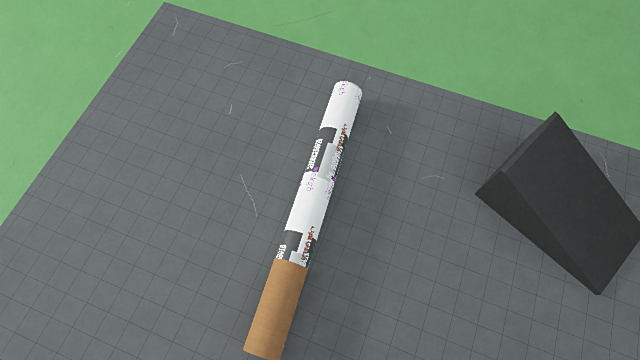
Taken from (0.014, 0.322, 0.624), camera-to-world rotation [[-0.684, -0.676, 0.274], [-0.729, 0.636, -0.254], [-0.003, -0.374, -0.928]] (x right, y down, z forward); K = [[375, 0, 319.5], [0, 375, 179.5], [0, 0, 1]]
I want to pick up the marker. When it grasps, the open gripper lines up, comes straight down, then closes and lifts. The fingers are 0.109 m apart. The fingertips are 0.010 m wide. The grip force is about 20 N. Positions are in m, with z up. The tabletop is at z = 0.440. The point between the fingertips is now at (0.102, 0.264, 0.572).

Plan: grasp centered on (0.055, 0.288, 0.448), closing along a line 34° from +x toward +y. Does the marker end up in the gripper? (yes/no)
yes
